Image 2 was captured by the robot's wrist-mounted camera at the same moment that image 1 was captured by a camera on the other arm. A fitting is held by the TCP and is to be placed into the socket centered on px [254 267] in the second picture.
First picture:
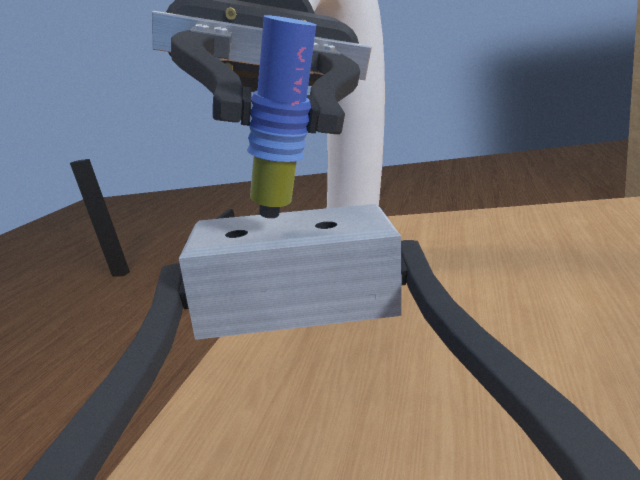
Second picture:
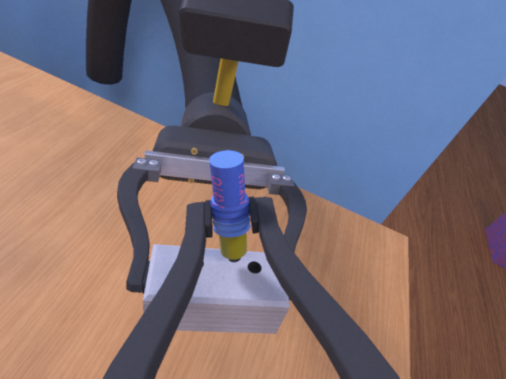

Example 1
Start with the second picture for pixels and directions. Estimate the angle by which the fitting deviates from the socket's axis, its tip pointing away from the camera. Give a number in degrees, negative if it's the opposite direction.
-5

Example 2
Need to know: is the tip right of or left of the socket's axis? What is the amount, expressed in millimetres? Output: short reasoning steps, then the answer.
Tip at (234, 257), socket at (254, 267)
Gap along the axis ≈ 5.2 mm
Pushed straight in, it lands at (232, 264)
Its miss has a component of 21.7 px left
Scale that way ≈ 2.23 px/mm
Offset = 21.7 / 2.23 = 9.7 mm
Answer: 9.7 mm left
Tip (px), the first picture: (269, 214)
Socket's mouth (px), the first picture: (236, 233)
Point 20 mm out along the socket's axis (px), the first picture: (226, 164)
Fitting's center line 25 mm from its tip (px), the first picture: (278, 127)
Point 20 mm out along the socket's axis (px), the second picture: (263, 240)
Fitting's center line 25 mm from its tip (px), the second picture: (230, 213)
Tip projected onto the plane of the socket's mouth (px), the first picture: (271, 231)
